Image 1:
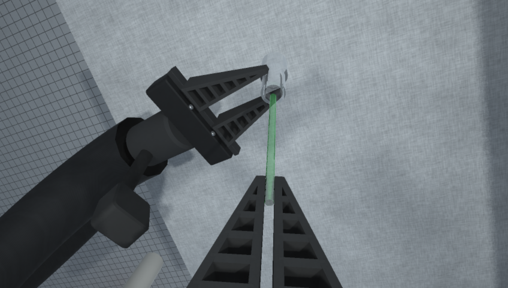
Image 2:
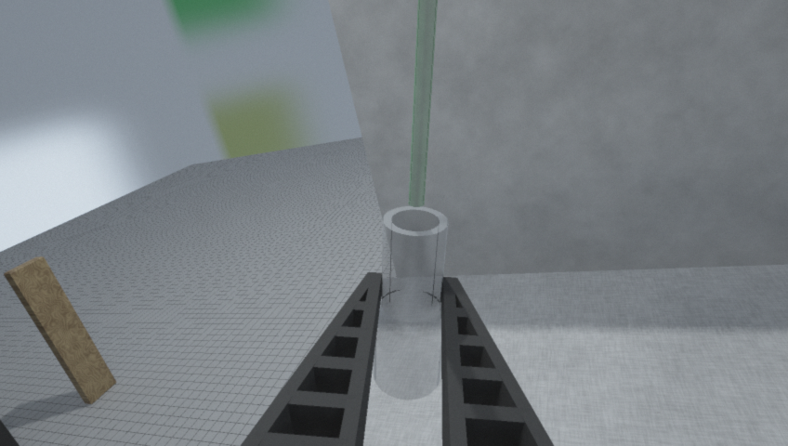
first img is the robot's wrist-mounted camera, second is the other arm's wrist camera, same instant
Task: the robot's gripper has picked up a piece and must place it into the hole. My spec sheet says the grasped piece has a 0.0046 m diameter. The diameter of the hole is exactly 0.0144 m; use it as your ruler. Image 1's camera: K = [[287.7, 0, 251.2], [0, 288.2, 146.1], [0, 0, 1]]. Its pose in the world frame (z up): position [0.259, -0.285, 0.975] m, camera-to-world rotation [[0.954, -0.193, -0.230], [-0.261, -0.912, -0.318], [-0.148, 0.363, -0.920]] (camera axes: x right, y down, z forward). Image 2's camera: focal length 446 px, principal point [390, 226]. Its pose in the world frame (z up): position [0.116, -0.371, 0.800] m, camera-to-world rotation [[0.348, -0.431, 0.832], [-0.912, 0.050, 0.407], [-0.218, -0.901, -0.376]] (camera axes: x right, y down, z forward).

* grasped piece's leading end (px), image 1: [273, 96]
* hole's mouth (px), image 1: [273, 93]
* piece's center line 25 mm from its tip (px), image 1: [272, 112]
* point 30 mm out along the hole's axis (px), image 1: [272, 111]
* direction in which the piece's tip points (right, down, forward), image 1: [0.08, -0.59, 0.81]
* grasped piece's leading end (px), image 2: [416, 203]
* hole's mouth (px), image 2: [415, 220]
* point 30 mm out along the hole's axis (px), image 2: [421, 120]
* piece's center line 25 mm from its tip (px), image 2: [421, 119]
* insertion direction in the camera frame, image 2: [-0.02, 0.88, 0.47]
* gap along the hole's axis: 5.4 mm
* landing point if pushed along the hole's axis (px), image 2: [415, 220]
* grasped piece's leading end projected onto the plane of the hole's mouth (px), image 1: [273, 93]
